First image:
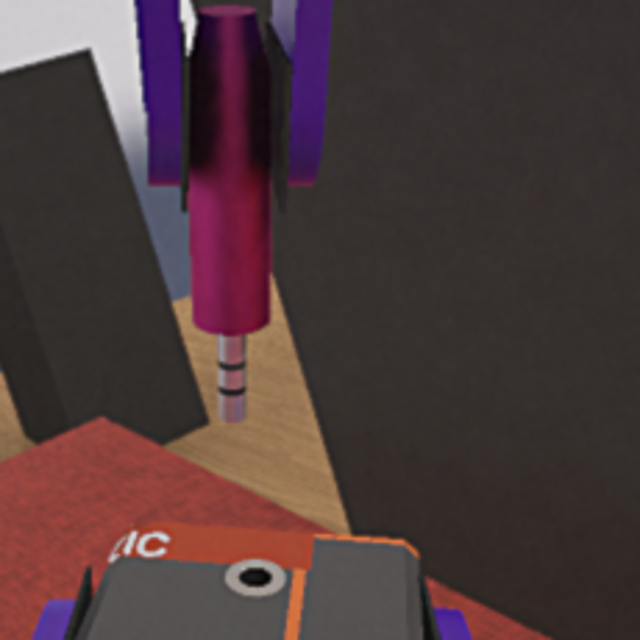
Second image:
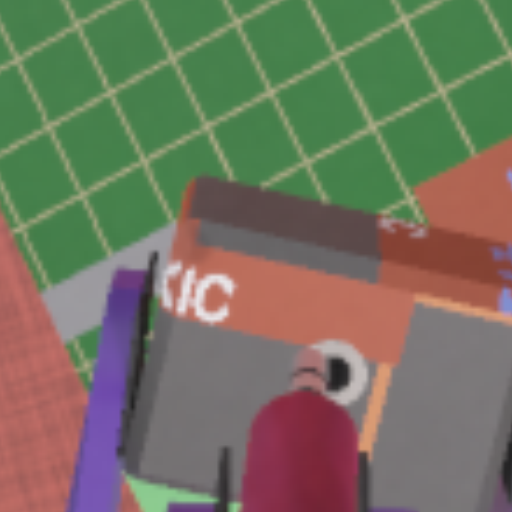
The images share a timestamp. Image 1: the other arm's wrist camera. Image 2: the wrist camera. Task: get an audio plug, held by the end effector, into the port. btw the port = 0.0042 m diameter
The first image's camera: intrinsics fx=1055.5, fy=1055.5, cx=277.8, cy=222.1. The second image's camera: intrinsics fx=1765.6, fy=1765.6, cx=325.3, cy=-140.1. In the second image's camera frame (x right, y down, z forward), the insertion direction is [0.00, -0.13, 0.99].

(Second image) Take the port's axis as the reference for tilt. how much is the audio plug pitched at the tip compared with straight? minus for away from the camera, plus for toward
+5°
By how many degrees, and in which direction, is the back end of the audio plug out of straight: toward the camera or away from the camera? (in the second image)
5°, away from the camera
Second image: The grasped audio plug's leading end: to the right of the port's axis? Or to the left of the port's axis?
Left
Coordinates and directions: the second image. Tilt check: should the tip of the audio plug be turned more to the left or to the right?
left
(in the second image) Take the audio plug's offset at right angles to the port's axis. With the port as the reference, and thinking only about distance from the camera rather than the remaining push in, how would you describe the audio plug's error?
Closer to the camera than the target
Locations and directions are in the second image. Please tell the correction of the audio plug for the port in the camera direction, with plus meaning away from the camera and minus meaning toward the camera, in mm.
+9 mm
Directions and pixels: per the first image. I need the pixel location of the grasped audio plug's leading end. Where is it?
(233, 418)
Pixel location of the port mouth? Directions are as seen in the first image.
(255, 577)
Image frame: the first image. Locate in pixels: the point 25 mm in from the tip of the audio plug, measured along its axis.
(230, 233)
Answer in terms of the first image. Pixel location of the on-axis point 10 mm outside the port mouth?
(257, 505)
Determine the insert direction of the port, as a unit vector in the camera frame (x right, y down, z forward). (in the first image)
[-0.03, 0.96, 0.28]
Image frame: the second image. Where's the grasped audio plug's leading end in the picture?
(309, 362)
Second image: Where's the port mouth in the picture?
(331, 374)
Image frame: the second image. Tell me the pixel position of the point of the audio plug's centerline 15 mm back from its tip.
(302, 447)
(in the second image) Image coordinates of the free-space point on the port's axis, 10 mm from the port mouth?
(332, 416)
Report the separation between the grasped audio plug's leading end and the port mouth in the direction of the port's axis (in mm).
17
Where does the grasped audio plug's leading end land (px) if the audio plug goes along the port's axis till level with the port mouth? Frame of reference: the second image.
(311, 293)
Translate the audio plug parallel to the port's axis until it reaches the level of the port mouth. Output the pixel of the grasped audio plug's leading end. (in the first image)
(231, 538)
